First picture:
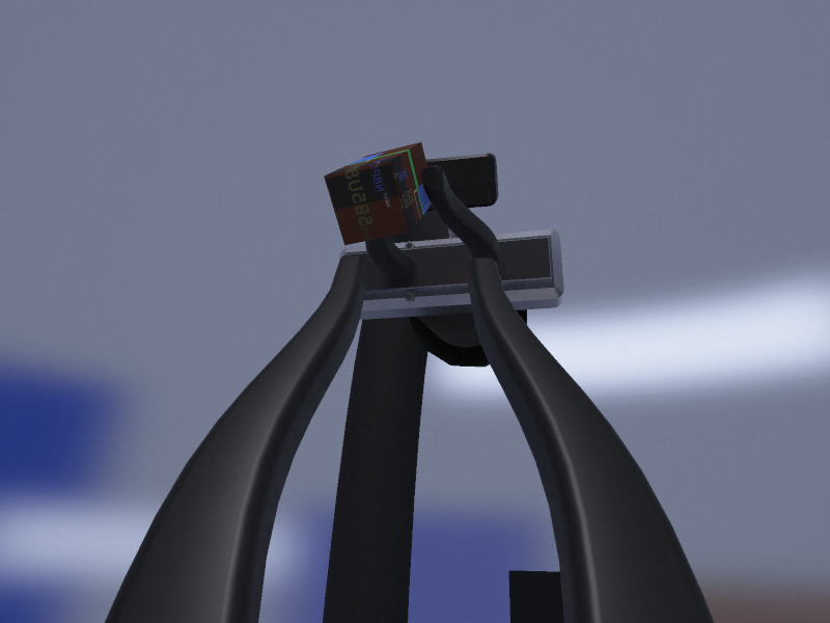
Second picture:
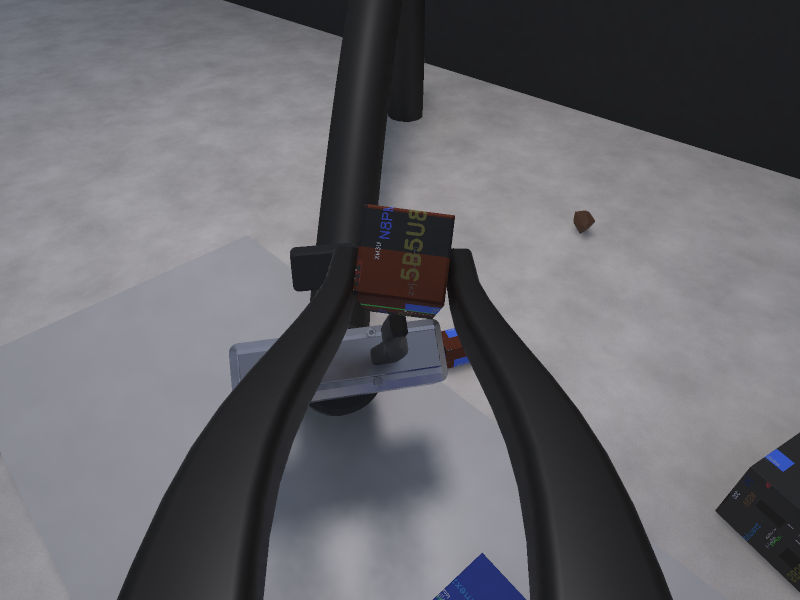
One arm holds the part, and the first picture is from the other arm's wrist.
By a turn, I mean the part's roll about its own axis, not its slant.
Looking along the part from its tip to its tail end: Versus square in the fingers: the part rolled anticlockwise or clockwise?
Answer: anticlockwise

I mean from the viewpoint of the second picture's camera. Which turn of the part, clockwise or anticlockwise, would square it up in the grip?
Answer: anticlockwise

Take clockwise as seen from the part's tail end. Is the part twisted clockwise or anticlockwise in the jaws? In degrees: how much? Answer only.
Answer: clockwise, 6°
